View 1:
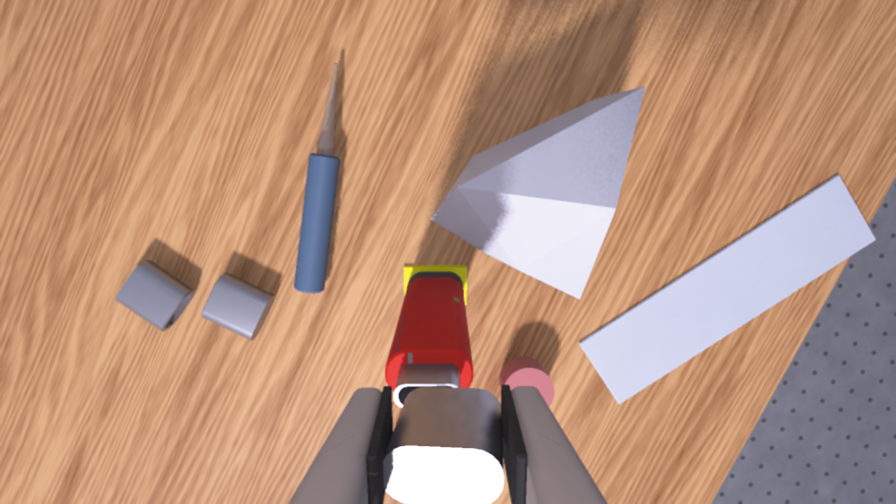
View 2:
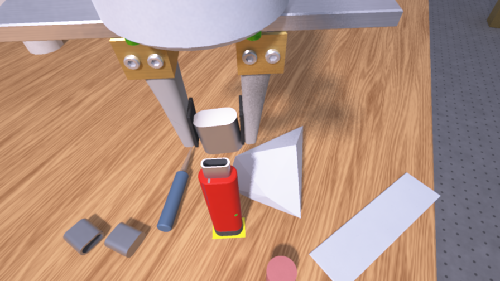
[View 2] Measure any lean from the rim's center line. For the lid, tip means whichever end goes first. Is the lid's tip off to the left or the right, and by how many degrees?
The right, 6°
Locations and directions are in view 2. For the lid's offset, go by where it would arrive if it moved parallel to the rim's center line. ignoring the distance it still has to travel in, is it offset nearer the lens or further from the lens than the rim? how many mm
further from the lens, 2 mm
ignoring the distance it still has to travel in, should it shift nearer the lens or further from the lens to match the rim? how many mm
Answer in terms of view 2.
nearer the lens, 2 mm
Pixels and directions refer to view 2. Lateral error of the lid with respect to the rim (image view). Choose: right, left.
Right
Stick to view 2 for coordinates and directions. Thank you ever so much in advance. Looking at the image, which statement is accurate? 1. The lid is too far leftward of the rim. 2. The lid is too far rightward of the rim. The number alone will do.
2
